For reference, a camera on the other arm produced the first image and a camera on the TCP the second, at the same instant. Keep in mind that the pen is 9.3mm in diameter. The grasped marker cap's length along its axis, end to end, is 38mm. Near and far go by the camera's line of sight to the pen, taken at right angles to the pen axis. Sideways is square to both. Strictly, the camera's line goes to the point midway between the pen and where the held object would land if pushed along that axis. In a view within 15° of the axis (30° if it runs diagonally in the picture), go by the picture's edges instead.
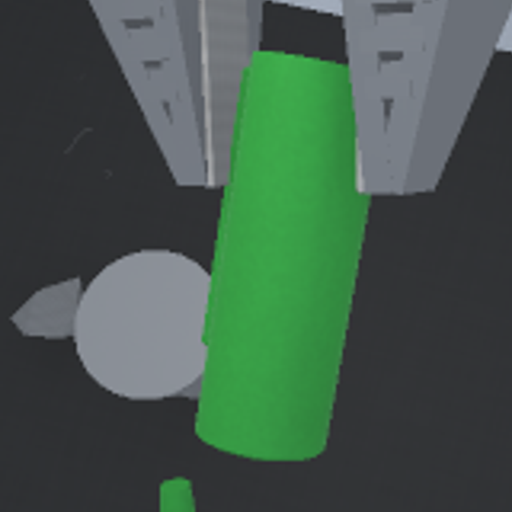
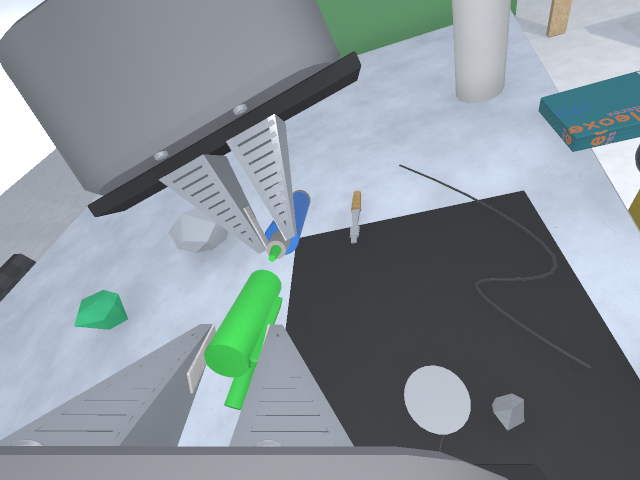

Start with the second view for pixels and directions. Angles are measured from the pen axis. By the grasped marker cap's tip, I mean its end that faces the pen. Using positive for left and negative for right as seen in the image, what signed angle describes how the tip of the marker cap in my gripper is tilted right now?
-2°

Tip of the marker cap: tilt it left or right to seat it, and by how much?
Left by 2°

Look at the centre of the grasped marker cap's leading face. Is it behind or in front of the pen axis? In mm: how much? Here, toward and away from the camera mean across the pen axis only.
behind, 10.4 mm

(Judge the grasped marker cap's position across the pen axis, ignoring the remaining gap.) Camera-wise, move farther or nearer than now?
Nearer

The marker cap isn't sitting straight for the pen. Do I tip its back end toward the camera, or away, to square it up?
Toward

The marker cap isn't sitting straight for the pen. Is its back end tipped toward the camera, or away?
Away
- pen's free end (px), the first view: (175, 484)
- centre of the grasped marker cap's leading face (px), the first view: (260, 439)
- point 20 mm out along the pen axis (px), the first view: (158, 284)
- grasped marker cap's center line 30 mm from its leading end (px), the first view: (308, 151)
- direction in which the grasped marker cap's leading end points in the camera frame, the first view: [-0.19, 0.96, 0.19]
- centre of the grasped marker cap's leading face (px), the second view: (265, 283)
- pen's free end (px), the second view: (272, 258)
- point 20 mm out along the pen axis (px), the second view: (261, 280)
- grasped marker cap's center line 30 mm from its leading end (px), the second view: (236, 340)
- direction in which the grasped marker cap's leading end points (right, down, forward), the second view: [0.14, -0.46, 0.88]
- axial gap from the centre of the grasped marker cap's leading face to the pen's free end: 1.6 mm
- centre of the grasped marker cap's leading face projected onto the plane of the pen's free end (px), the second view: (266, 281)
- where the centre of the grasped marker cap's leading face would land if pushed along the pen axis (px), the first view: (261, 452)
